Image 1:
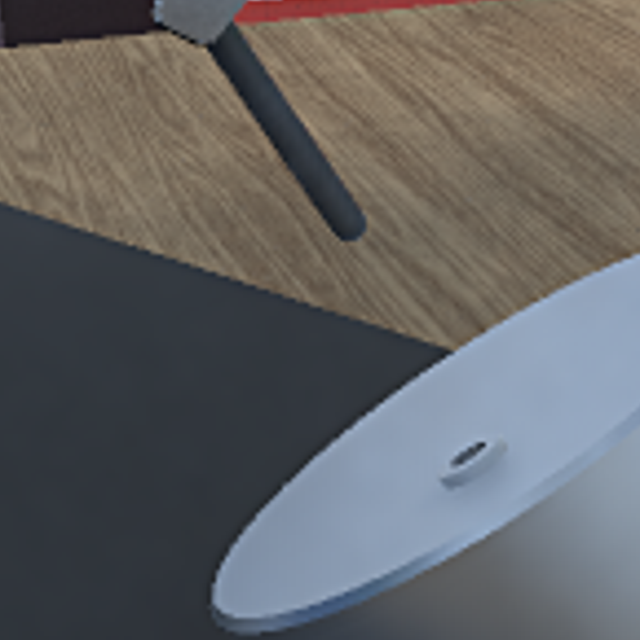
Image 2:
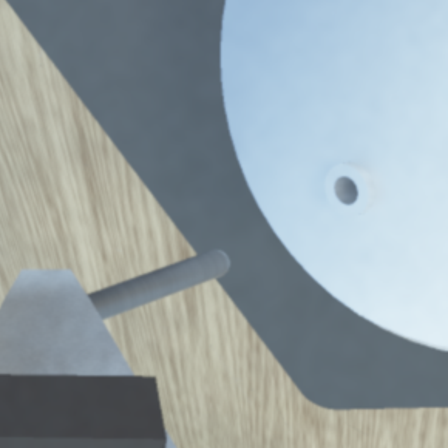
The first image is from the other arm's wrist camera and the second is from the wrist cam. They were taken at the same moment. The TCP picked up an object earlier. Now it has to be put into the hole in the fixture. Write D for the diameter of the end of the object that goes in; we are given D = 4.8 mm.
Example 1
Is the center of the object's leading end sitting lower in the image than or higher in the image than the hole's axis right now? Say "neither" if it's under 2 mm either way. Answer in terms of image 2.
Lower

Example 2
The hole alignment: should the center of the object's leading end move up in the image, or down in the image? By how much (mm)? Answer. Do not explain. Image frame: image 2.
Up, 4.5 mm

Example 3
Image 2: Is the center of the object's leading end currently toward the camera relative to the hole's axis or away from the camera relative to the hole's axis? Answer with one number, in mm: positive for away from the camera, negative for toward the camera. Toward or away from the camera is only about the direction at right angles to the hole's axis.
-1.4
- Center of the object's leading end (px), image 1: (358, 238)
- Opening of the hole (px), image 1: (468, 454)
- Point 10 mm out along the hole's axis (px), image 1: (427, 394)
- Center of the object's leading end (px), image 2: (225, 259)
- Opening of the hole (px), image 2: (345, 190)
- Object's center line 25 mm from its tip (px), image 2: (104, 303)
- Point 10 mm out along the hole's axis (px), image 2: (307, 203)
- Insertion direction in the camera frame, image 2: [0.87, -0.26, 0.41]
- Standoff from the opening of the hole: 32.7 mm
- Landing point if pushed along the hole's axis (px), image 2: (360, 211)
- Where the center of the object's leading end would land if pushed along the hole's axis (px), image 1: (496, 440)
